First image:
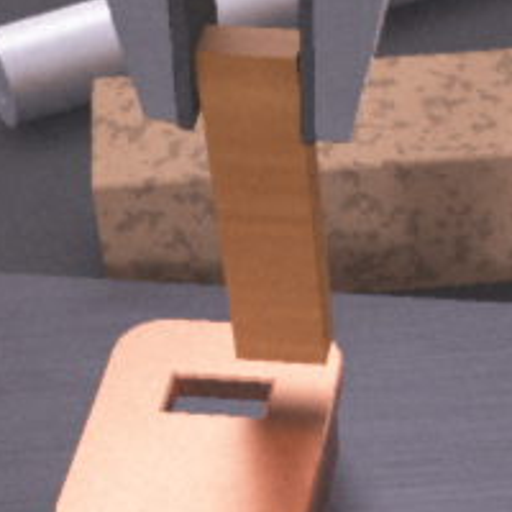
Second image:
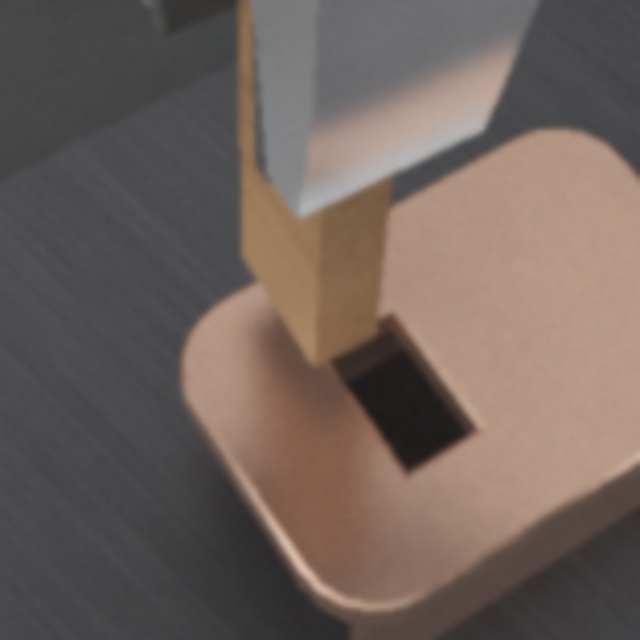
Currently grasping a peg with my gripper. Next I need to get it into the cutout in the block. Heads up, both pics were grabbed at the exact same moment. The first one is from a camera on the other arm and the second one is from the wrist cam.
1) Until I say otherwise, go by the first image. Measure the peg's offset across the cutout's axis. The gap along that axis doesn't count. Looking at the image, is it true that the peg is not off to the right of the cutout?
No
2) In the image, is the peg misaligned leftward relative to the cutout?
No
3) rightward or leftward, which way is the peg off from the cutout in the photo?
rightward
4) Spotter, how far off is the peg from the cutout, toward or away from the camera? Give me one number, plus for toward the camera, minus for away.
-1.2 mm
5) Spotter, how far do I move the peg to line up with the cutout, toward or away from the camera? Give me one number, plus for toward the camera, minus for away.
+1.2 mm
